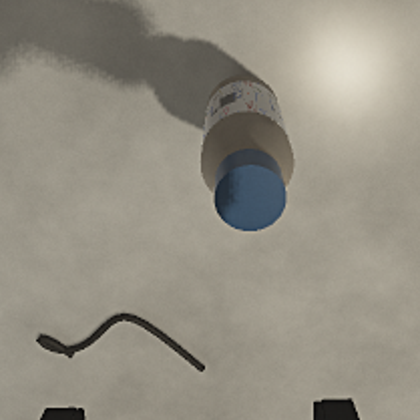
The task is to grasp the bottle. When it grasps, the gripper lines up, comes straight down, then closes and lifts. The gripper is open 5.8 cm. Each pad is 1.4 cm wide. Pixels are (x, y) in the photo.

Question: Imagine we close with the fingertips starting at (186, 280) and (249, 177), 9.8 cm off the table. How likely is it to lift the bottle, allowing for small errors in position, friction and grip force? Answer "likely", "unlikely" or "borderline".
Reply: unlikely
